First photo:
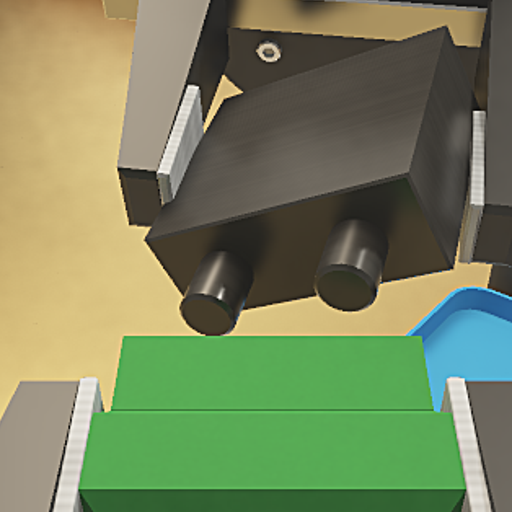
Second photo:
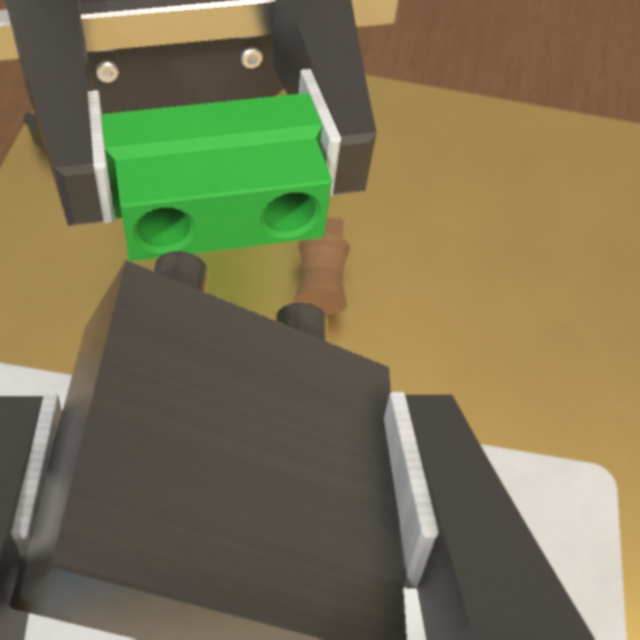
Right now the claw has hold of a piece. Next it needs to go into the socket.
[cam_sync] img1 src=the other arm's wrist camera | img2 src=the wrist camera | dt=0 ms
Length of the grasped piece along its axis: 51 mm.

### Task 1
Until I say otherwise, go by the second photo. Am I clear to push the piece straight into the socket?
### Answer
Not yet. Tilt the piece's rear end 15 degrees right and 3 degrees farther from the camera, pivoting on its tip. Turn it 27 degrees counterclockwise, as seen from its rear end. Shift the piece 0.21 cm closer to the camera. Then guide it straight in.

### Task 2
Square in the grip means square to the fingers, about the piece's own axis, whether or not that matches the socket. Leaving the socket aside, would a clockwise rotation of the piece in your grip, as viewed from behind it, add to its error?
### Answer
Yes

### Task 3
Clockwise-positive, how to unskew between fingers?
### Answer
-27°
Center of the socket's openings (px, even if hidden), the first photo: (272, 371)
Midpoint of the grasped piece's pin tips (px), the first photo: (272, 305)
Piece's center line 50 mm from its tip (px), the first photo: (346, 107)
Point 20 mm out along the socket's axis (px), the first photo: (272, 261)
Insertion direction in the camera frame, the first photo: [0.00, 0.67, -0.74]
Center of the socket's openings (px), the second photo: (228, 223)
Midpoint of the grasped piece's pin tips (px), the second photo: (243, 292)
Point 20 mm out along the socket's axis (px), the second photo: (251, 315)
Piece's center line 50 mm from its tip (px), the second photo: (210, 623)
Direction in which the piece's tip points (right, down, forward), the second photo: [0.09, -0.76, 0.64]
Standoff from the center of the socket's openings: 1.36 cm
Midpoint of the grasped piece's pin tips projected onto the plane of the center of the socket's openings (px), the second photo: (228, 232)
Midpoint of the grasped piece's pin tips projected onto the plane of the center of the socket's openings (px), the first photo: (272, 383)
